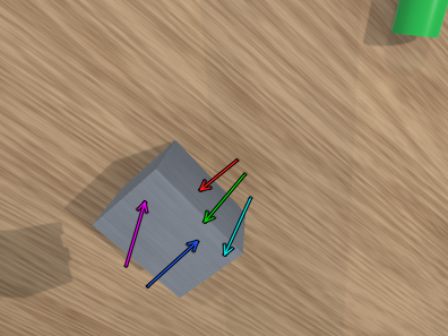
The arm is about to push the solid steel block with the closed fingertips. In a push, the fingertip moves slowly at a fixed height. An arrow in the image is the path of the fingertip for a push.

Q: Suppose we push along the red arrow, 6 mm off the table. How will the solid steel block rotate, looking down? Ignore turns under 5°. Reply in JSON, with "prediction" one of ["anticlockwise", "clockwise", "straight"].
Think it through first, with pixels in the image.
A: The push goes from (237, 160) to (200, 189).
In the image, it goes mostly left.
The center of mass is at (177, 218). Projected to the push's height, it's at (183, 204).
The push's line passes through the center of mass.
Pushing left, through the center of mass, slides it with almost no turn.
Answer: {"prediction": "straight"}
